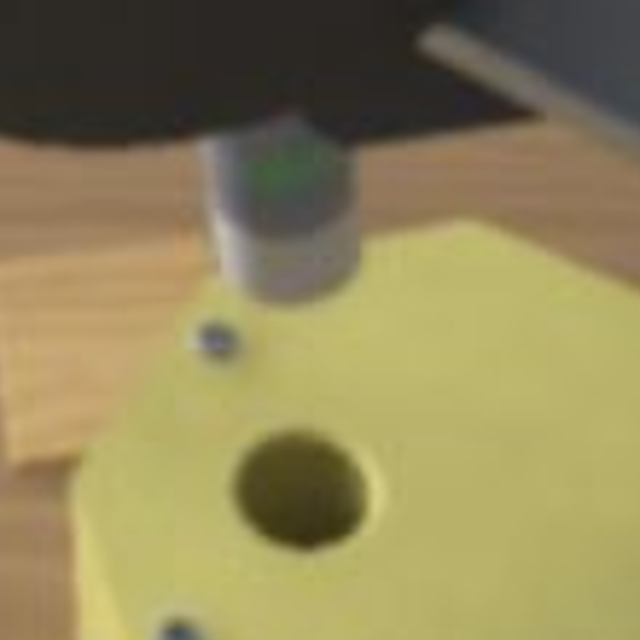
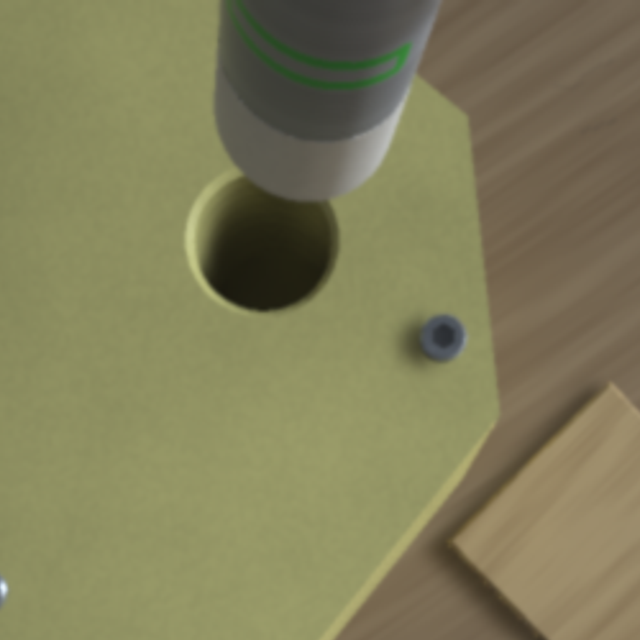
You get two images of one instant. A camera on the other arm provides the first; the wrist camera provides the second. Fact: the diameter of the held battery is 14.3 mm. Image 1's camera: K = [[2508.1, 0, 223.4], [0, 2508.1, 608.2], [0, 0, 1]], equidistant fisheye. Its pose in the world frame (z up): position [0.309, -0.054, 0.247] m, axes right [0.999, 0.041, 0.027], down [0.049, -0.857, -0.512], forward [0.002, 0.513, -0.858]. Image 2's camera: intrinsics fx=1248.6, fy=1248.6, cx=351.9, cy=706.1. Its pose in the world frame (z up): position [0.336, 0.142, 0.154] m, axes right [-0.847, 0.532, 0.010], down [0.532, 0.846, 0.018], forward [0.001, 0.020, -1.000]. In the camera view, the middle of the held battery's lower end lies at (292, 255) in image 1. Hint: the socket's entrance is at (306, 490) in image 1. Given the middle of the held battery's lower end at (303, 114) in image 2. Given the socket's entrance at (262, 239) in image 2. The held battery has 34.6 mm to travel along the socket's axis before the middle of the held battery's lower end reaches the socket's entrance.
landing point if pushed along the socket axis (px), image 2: (313, 261)
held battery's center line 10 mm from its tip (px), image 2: (317, 46)

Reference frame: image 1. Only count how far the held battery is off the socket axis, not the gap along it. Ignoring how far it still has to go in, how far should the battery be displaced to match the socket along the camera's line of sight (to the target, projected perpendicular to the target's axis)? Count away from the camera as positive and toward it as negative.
-5 mm

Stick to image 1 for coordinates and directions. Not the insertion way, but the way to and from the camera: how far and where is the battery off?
5 mm too far from the camera
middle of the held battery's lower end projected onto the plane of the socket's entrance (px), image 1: (276, 452)

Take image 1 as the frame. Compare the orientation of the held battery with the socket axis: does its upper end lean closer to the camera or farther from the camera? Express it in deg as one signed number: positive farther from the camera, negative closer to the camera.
1.8

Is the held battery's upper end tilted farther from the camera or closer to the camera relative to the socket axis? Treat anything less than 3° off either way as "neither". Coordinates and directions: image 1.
neither
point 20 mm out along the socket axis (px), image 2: (249, 161)
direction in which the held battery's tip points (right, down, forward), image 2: [-0.14, 0.02, 0.99]
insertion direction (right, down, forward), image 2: [-0.01, -0.02, 1.00]
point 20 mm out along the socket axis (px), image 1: (316, 382)

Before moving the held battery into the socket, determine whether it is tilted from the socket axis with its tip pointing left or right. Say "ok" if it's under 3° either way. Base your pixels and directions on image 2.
left

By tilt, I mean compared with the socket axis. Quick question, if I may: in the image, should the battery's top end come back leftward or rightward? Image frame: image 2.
It should come back 7.6° leftward.

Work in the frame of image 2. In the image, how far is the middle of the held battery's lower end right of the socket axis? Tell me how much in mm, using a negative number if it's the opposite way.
5

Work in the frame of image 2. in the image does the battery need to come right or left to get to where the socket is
left

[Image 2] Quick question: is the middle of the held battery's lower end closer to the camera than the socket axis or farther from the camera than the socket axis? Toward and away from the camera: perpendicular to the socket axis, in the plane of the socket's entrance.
closer
